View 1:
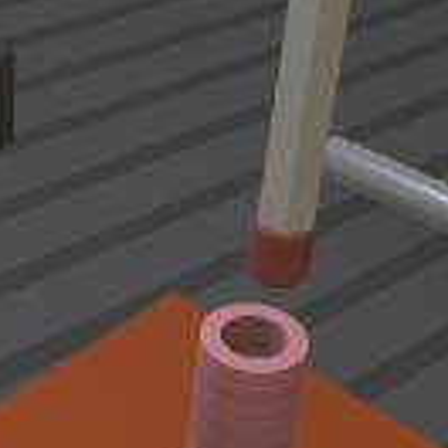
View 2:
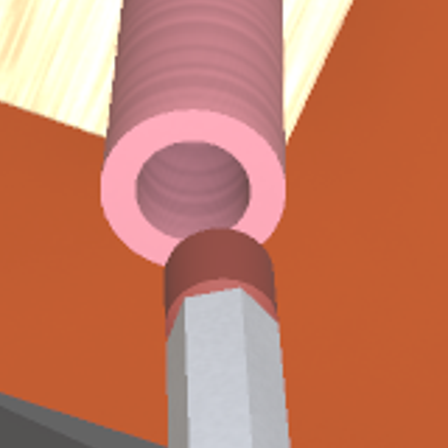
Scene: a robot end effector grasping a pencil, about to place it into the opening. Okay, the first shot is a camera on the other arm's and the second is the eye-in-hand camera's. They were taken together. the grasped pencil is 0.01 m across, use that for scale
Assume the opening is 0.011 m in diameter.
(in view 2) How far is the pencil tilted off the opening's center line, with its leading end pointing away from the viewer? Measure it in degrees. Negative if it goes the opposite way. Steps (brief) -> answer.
If it were straight, the pencil would be seen about 32° from end-on
It's seen about 32° from end-on
Its tail end leans 32 - 32 = 0°
Answer: 0

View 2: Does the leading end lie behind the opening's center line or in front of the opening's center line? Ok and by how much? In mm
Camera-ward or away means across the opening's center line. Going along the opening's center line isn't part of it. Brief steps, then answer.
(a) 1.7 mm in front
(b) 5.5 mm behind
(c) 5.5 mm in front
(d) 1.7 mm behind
View 2: leading end at (218, 269), opening at (193, 191)
View 1: leading end at (276, 274), opening at (254, 336)
Let g be the gap along the axis, d the offset away from view 2's camera, and s the offset to the right in view 2
s ≈ 2.7 mm
In view 2 it looks 7.0 mm out along the axis: 0.5 g + 0.86 d - 0.01 s = 7.0
In view 1 it looks 10.1 mm out along the axis: 0.79 g - 0.15 d + 0.6 s = 10.1
Solving: g = 11.1 mm, d = 1.7 mm
Answer: d

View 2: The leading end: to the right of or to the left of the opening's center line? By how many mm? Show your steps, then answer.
Leading end at (218, 269), opening at (193, 191)
Gap along the axis ≈ 11.1 mm
Pushed straight in, it lands at (220, 207)
Its miss has a component of 28.1 px to the right
Scale that way ≈ 10.55 px/mm
Offset = 28.1 / 10.55 = 2.7 mm
Answer: 2.7 mm right

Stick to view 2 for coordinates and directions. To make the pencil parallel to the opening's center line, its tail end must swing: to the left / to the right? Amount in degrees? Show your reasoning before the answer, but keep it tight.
Leading end at (218, 269)
20 mm back along its center line: (225, 396)
If it were straight, that would be at (214, 396)
The difference has a component of 11.2 px to the right
At about 11.93 px/mm, that's 11.2 / 11.93 = 0.9 mm
Its tail end leans asin(0.9 / 20) = 3° that way, so its leading end points to the left
Answer: 3° left

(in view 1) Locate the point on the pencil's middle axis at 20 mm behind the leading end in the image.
(294, 164)

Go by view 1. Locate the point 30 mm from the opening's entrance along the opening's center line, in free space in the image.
(276, 178)

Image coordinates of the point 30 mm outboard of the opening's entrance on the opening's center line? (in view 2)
(183, 371)

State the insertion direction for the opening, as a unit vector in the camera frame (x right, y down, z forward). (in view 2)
[0.00, -0.47, 0.89]

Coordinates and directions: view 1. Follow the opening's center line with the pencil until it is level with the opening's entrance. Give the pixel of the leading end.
(268, 330)
